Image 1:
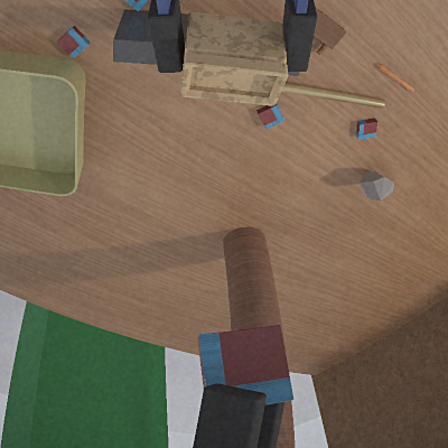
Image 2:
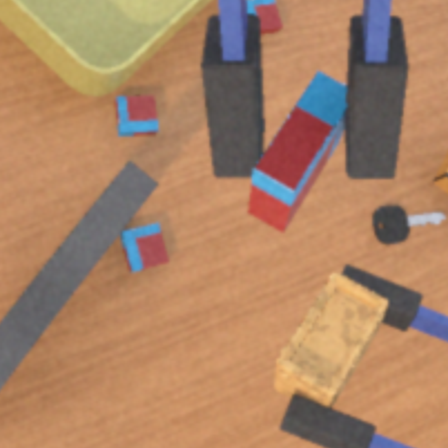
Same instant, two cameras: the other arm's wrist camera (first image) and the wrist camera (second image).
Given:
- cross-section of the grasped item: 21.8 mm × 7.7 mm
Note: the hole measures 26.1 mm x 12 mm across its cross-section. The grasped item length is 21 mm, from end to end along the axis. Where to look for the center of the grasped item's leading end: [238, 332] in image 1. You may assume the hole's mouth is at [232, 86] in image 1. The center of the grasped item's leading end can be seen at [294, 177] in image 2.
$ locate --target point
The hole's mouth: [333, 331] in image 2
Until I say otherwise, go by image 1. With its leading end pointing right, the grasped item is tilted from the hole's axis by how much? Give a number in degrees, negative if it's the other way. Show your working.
Leading end at [238, 332]
10 mm back along its center line: [243, 367]
If it were straight, that would be at [237, 367]
The difference has a component of 5.6 px right
At about 3.79 px/mm, that's 5.6 / 3.79 = 1.5 mm
Its back end leans asin(1.5 / 10) = 9° that way, so its leading end points left
Answer: -9
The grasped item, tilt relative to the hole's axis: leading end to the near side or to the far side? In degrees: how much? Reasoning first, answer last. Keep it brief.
If it were straight, the grasped item would be seen about 88° from end-on
It's seen about 81° from end-on
Its back end leans 88 - 81 = 7° to the near side, so its leading end points to the far side
Answer: far side, 7 deg
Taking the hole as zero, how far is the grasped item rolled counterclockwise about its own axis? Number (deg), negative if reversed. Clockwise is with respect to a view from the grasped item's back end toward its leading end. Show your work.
Across its leading end, its midline runs from [198, 336] to [277, 327]
Matched to the hole, that would run from [198, 336] to [276, 327]
So it's rolled about 2° counterclockwise
Answer: 2
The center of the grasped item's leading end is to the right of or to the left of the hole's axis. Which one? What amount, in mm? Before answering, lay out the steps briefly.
Leading end at [238, 332], hole at [232, 86]
Gap along the axis ≈ 71.2 mm
Pushed straight in, it lands at [239, 111]
Its miss has a component of 6.9 px right
Scale that way ≈ 3.09 px/mm
Offset = 6.9 / 3.09 = 2.2 mm
Answer: right, 2.2 mm
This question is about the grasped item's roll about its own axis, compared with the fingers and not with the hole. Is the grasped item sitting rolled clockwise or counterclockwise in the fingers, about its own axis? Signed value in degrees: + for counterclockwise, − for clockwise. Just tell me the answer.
-29
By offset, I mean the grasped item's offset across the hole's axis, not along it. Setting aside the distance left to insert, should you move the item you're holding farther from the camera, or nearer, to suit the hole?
Nearer
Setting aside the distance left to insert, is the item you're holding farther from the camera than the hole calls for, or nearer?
Farther
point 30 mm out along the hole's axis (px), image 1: [231, 175]
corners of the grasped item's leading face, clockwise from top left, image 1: [199, 333], [280, 324], [274, 329], [197, 338]
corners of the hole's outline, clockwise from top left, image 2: [338, 282], [376, 303], [328, 382], [289, 359]
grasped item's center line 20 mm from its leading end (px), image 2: [305, 132]
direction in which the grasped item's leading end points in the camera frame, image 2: [-0.07, 0.30, 0.95]
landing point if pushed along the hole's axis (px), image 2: [281, 320]
